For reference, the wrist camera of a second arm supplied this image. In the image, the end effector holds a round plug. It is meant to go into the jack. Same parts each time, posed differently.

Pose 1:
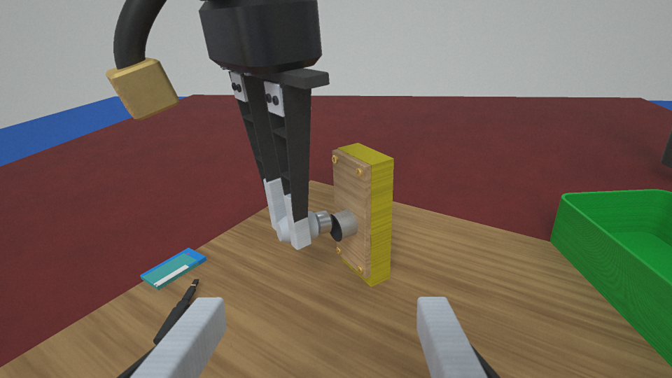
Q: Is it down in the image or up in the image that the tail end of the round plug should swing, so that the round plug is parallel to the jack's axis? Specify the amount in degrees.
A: 6.7 degrees down
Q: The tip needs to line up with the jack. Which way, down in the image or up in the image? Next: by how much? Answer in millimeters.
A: 6.3 mm down
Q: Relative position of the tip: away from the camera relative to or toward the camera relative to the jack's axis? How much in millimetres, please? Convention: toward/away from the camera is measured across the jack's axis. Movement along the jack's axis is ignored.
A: 1.2 mm away
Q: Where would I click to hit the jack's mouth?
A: (334, 228)

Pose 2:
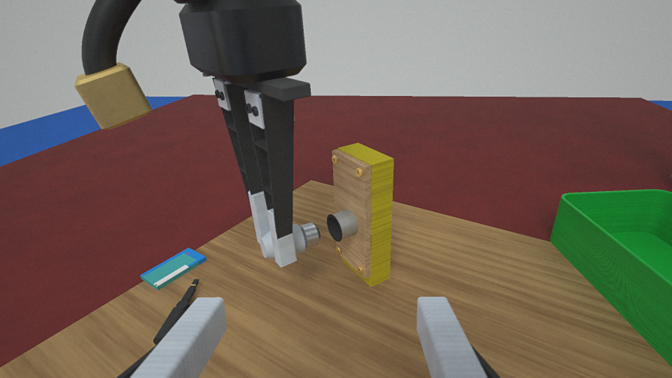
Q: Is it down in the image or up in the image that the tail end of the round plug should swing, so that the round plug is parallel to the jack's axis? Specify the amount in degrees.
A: 4.0 degrees down
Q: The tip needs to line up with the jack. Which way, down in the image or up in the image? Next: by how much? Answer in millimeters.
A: 1.0 mm down
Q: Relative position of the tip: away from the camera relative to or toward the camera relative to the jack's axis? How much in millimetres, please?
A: 4.7 mm toward
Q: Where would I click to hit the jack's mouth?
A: (334, 228)

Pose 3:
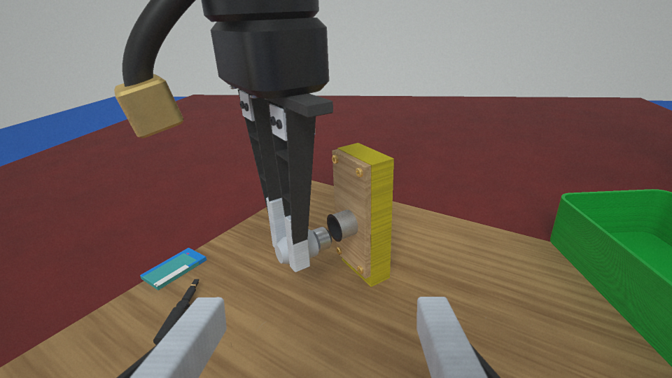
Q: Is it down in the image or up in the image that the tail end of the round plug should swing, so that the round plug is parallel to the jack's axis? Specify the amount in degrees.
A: 1.0 degrees down
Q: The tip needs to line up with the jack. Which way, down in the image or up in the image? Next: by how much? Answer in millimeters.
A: 4.4 mm up
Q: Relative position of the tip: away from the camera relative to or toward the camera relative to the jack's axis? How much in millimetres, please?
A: 2.9 mm away
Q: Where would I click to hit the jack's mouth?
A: (334, 228)
